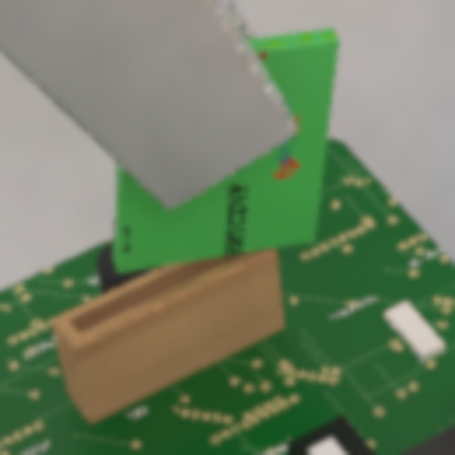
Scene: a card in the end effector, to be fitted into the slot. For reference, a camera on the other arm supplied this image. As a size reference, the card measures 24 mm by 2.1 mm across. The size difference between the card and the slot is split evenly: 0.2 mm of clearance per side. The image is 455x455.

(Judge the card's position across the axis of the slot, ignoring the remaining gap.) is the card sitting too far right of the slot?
yes

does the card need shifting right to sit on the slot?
no

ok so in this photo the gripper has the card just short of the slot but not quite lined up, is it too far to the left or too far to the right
too far to the right

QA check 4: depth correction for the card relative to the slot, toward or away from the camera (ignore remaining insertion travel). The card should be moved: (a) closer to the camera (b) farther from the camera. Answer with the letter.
a

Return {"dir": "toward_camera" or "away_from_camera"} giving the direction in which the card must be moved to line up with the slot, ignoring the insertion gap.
{"dir": "toward_camera"}

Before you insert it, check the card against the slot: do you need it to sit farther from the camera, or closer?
Closer

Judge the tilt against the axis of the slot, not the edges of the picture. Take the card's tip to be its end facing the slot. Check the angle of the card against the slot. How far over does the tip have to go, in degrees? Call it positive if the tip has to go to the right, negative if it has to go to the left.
+8°

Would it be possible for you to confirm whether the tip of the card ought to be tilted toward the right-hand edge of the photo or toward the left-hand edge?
It ought to be tilted toward the right-hand edge.

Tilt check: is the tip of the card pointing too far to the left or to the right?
left

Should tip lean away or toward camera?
toward

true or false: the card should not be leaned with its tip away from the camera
true

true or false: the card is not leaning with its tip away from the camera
false

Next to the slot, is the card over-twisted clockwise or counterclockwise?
clockwise

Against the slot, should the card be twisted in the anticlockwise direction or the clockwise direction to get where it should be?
anticlockwise
